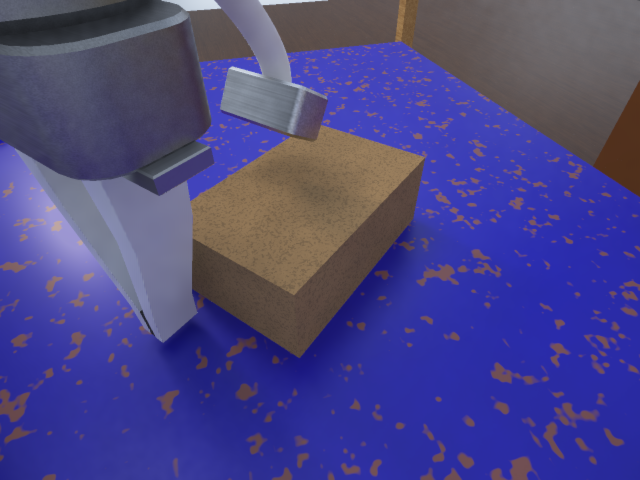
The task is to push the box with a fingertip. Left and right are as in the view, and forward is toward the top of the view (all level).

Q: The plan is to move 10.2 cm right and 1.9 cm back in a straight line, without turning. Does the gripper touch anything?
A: Yes
